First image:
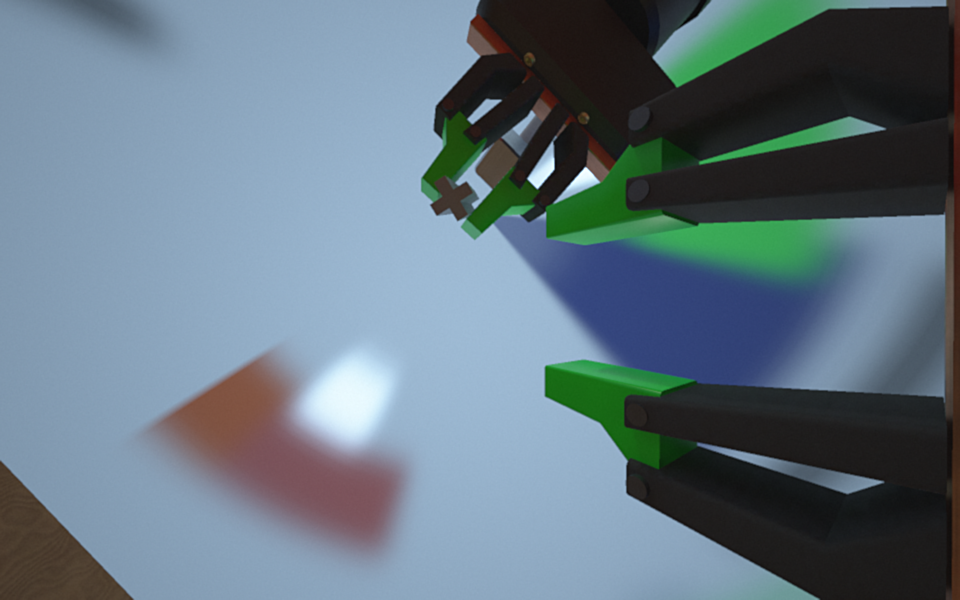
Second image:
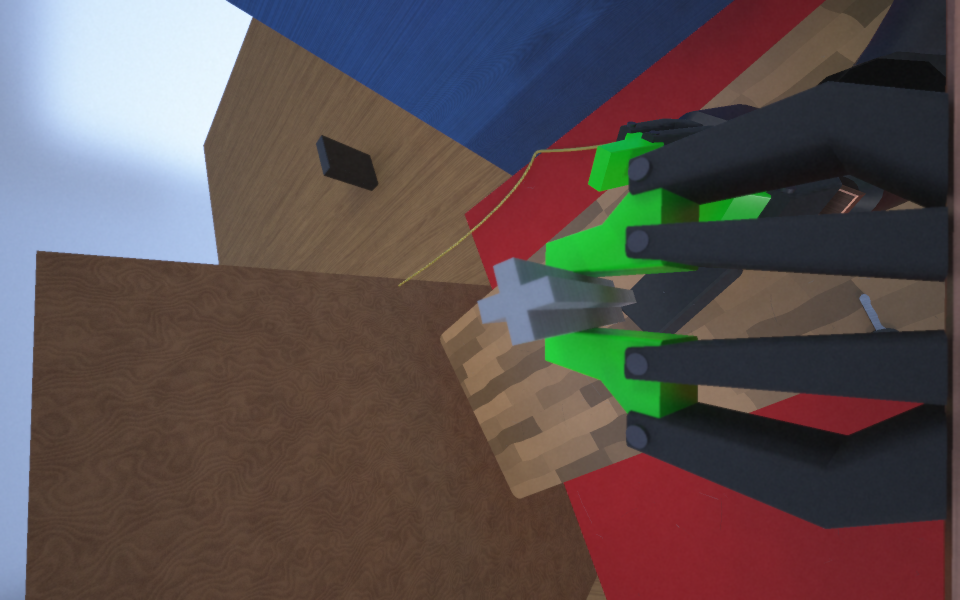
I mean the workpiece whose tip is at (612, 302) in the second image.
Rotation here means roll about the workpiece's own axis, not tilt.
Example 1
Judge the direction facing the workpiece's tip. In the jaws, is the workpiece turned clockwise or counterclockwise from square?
clockwise
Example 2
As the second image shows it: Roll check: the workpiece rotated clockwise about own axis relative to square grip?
no
